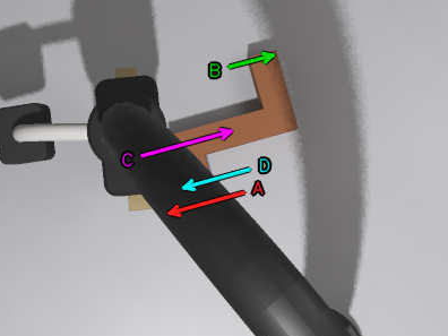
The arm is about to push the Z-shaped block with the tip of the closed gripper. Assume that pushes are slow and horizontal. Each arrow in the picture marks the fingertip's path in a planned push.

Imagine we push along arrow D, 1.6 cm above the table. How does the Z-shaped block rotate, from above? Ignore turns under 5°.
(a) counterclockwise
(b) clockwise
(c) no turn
b
